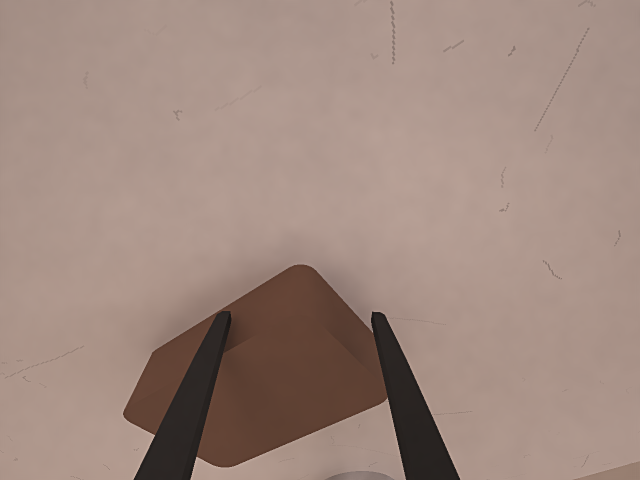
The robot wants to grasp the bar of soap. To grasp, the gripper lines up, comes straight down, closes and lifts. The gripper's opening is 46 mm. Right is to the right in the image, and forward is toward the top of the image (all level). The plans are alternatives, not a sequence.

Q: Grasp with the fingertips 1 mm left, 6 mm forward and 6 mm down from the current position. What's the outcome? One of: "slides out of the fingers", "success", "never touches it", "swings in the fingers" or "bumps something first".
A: slides out of the fingers

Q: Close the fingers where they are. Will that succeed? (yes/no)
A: no

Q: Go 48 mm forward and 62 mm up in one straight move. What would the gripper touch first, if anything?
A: Nothing
